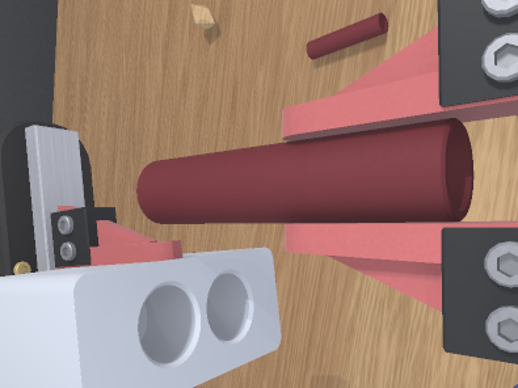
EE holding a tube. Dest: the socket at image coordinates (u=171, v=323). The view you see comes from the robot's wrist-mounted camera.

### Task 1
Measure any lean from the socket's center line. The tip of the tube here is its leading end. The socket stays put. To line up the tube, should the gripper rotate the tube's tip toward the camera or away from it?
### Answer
Rotate the tip 2° toward the camera.
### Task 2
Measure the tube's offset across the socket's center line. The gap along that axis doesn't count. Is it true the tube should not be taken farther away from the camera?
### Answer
No
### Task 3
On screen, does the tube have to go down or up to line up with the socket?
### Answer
Down
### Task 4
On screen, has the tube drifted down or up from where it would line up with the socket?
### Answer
Up
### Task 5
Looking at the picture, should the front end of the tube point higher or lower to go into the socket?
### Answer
lower
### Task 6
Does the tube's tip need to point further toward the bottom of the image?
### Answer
Yes
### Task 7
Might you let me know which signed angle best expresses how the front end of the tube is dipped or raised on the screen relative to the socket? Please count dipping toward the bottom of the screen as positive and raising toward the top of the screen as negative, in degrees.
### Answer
-5°
